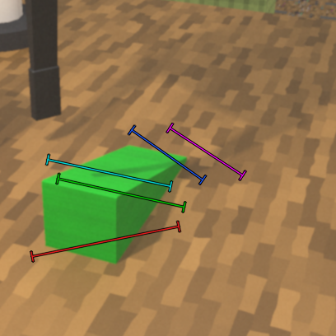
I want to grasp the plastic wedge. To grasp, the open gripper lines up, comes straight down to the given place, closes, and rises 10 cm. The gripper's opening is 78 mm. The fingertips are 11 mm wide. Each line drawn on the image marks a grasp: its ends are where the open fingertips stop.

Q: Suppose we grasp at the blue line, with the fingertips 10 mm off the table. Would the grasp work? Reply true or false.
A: false
